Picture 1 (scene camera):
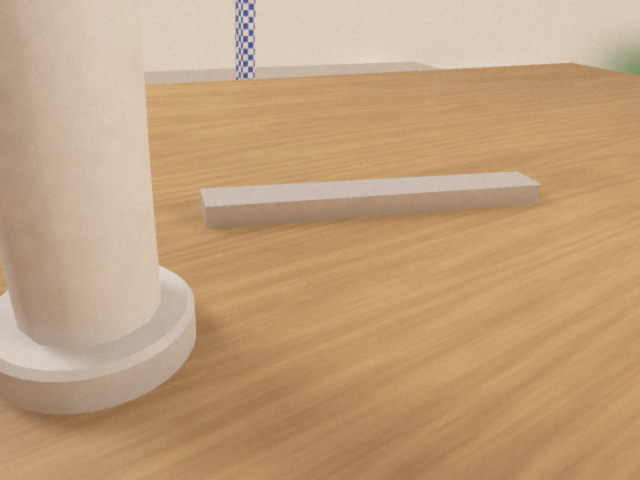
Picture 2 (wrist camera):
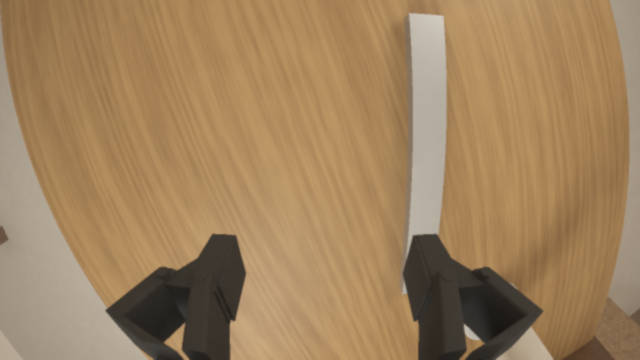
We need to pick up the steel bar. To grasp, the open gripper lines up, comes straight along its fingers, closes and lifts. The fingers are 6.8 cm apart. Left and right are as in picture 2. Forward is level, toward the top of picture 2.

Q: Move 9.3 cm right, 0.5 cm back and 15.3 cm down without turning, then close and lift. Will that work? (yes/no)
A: yes

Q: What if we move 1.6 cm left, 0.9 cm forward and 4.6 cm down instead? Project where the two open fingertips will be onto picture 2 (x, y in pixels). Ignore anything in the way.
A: (233, 196) and (358, 196)

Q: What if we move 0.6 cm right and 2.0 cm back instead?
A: (260, 293) and (414, 291)

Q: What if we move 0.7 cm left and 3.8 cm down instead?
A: (247, 217) and (376, 217)

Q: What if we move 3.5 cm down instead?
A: (258, 220) and (390, 219)

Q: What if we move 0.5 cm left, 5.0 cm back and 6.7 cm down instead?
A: (267, 265) and (366, 265)

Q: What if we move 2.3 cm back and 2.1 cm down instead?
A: (257, 270) and (391, 270)

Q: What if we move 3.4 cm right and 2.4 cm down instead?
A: (324, 230) and (458, 227)
